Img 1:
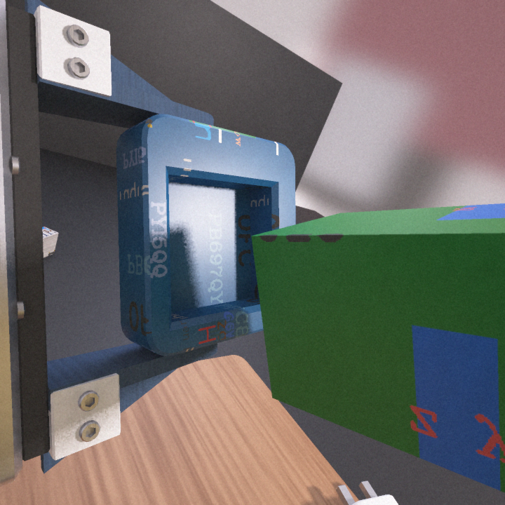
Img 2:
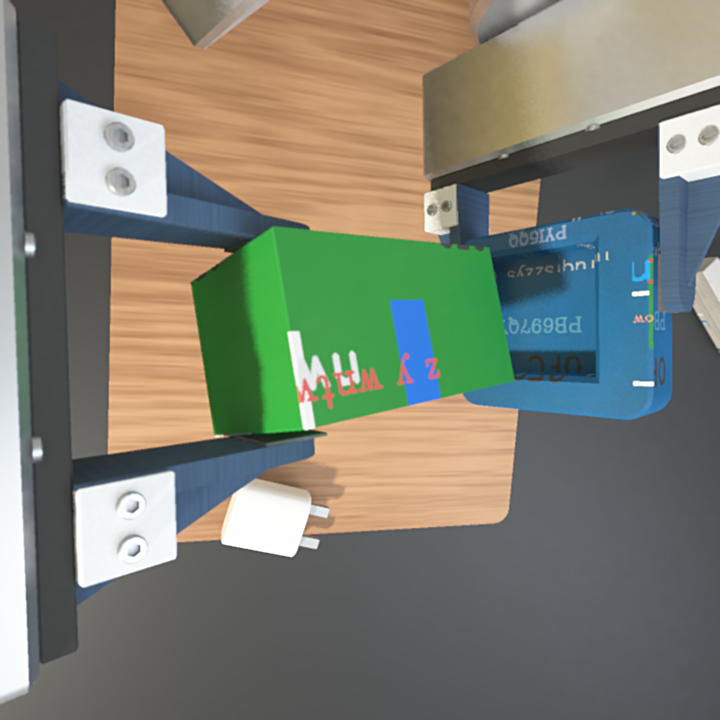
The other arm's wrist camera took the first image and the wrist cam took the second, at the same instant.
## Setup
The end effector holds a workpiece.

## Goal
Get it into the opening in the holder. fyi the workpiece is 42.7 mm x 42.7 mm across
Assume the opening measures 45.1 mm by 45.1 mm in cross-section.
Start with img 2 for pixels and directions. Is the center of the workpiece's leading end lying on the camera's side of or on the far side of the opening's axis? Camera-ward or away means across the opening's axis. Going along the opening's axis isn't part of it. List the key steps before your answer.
Img 2: tip at (449, 327), opening at (529, 313)
Img 1: tip at (308, 294), opening at (231, 246)
Let g be the gap along the axis, d the offset away from img 2's camera, and s the offset downward in img 2
s ≈ 5.7 mm
In img 2 it looks 26.0 mm out along the axis: 0.49 g + 0.87 d - 0.03 s = 26.0
In img 1 it looks 23.1 mm out along the axis: 0.64 g - 0.01 d + 0.77 s = 23.1
Solving: g = 29.4 mm, d = 13.5 mm
Answer: Far side
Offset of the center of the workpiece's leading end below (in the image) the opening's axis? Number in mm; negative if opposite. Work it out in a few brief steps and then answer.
Tip at (449, 327), opening at (529, 313)
Gap along the axis ≈ 29.6 mm
Pushed straight in, it lands at (496, 327)
Its miss has a component of 15.2 px down in the image
Scale that way ≈ 2.68 px/mm
Offset = 15.2 / 2.68 = 5.7 mm
Answer: 5.7
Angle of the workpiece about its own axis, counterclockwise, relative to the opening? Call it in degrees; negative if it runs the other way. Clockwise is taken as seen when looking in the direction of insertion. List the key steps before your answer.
Across its tip, its midline runs from (438, 267) to (460, 388)
Matched to the opening, that would run from (446, 264) to (452, 388)
So it's rolled about 10° counterclockwise
Answer: 10
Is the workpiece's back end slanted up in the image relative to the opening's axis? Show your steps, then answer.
Tip at (449, 327)
50 mm back along its center line: (337, 336)
If it were straight, that would be at (337, 326)
The difference has a component of 9.9 px down in the image
At about 3.6 px/mm, that's 9.9 / 3.6 = 2.8 mm
Its back end leans asin(2.8 / 50) = 3° that way, so its tip points up in the image
Answer: No
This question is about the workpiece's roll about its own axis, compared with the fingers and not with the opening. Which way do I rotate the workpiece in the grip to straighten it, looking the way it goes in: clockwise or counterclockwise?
clockwise
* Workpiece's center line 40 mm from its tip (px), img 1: (463, 314)
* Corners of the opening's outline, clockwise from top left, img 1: (171, 173), (275, 186), (276, 302), (175, 323)
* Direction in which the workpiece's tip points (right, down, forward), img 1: [-0.73, -0.01, 0.69]
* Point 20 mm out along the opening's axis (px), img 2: (499, 311)
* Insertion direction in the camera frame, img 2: [0.74, -0.03, 0.67]
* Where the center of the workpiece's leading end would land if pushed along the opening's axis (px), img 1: (242, 285)
